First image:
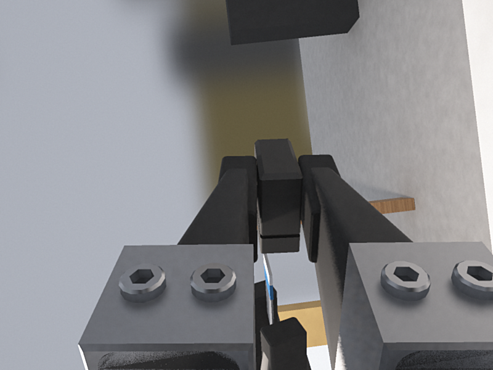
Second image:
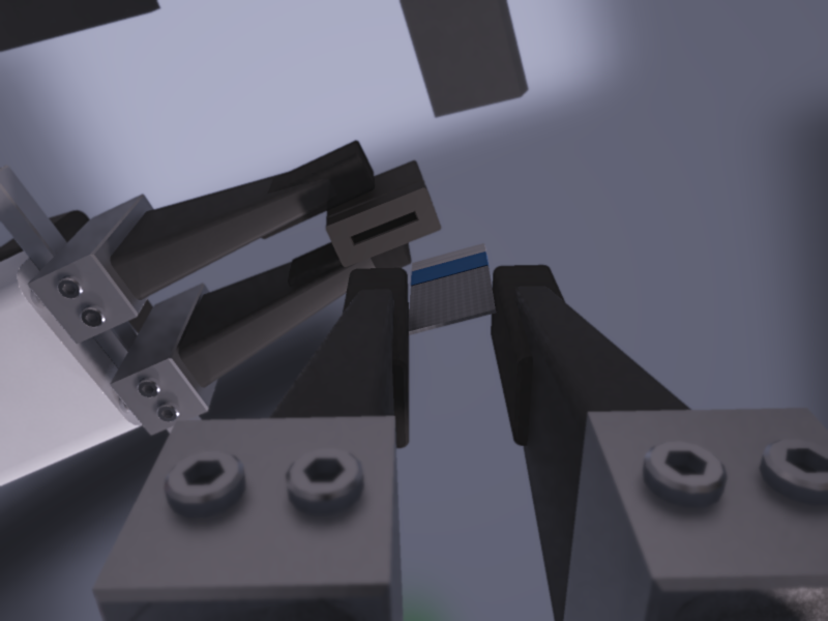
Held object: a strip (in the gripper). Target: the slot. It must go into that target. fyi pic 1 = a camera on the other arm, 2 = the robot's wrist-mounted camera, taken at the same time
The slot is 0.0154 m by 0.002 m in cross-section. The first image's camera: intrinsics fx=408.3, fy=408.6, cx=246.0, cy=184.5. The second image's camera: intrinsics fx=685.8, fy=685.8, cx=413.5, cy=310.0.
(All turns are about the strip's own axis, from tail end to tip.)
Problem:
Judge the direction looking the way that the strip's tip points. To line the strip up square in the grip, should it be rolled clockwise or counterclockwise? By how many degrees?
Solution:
16° clockwise
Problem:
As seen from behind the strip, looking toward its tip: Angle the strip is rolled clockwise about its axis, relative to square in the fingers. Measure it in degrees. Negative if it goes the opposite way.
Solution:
-16
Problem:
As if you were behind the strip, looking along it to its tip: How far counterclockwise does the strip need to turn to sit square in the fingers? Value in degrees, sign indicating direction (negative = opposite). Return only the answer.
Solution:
-16
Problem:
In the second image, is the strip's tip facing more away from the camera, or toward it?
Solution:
Away
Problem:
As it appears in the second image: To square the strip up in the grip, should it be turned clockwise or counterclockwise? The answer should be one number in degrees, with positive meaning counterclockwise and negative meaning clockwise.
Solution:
-16
